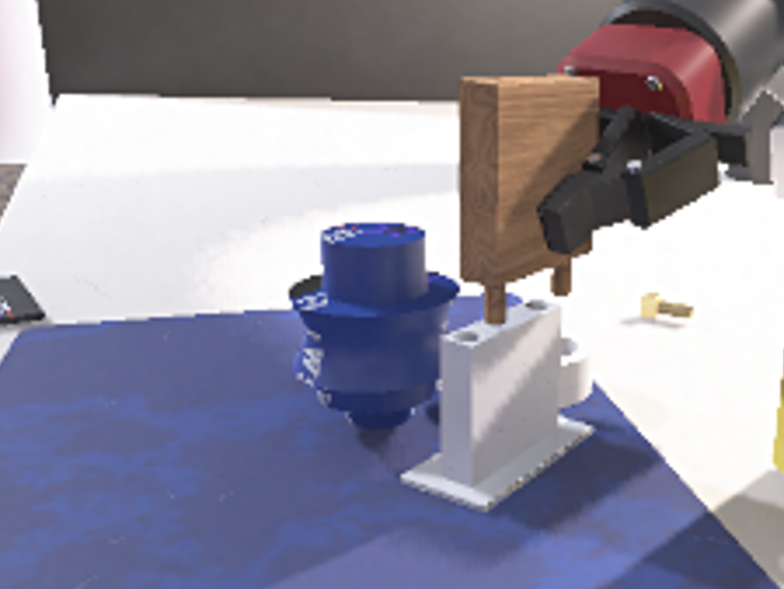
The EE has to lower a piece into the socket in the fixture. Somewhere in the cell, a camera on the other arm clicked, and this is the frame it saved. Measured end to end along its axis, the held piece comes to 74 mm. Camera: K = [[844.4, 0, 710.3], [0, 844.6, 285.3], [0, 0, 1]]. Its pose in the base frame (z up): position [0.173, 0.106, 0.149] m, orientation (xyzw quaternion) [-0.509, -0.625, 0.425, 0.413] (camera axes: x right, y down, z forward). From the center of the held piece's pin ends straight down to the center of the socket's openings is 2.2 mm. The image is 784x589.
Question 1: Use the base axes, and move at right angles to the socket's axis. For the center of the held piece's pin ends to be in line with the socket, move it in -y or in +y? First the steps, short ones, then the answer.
Move right ≈ -7.8 mm, along [-0.34, 0.94, 0.00]
Move away from the camera ≈ -6.0 mm, along [-0.94, -0.34, 0.00]
y: -7.8 × 0.94 + -6.0 × -0.34 = -5.3 mm
So: -y
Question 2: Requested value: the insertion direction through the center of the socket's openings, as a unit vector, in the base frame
[0.00, 0.00, -1.00]
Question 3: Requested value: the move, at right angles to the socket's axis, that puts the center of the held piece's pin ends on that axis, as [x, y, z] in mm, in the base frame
[8.3, -5.3, 0.0]
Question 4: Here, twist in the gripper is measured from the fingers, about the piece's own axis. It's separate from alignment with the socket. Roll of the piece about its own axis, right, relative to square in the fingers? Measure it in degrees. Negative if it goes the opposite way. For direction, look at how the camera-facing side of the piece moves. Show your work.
Across its bottom, its midline runs from [521, 305] to [538, 309]
Square in the fingers, that would run from [521, 305] to [538, 309]
So it's rolled about 0°
So: 0
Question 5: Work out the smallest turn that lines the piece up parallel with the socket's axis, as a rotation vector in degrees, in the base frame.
[0, 0, 0]
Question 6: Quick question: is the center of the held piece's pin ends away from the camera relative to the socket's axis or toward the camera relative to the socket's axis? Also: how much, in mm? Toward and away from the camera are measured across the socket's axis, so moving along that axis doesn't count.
Unclear from this view: probably between 1.0 mm away and 15.0 mm away. A closer look or another angle would help.
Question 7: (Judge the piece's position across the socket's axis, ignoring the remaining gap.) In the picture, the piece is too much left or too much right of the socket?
Too much right
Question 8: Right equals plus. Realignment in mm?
-7.8 mm
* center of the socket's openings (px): [505, 320]
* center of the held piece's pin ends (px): [530, 307]
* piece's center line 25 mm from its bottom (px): [531, 234]
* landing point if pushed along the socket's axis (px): [530, 314]
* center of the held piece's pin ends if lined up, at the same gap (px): [505, 313]
